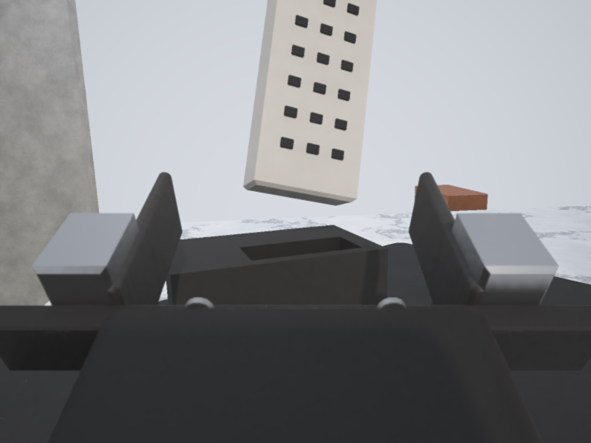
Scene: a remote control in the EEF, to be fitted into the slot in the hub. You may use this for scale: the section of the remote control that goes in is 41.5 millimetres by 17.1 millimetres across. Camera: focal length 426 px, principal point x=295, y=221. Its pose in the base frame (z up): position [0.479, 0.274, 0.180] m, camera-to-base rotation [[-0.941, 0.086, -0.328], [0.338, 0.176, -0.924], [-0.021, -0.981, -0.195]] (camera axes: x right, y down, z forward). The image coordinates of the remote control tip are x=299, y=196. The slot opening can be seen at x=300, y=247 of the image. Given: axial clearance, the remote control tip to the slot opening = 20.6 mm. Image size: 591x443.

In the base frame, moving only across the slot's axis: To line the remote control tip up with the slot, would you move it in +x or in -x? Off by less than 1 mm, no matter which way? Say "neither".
neither

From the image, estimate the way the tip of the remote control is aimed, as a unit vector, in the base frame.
[0.23, 0.24, -0.94]

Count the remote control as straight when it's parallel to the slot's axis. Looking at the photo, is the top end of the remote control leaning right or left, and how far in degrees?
Right, 8°

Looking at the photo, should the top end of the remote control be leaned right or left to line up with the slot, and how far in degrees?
Left, 8°

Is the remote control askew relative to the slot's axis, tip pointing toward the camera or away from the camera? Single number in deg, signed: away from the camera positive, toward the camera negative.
-18

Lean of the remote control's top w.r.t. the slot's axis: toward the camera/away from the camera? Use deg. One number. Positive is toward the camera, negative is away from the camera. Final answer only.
-18

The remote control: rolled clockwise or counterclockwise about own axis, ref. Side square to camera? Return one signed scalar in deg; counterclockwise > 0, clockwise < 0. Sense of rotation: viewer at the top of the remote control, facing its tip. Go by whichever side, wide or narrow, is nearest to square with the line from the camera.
20

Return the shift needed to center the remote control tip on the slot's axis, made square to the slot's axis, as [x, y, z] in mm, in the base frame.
[0.1, 0.1, 0.0]

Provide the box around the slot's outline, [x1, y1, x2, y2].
[239, 236, 362, 260]

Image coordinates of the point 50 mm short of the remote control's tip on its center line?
x=313, y=75

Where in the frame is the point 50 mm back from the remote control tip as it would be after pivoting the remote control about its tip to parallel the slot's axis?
x=296, y=61

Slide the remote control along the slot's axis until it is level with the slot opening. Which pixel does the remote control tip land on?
x=300, y=247

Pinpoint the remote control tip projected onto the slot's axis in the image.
x=299, y=196
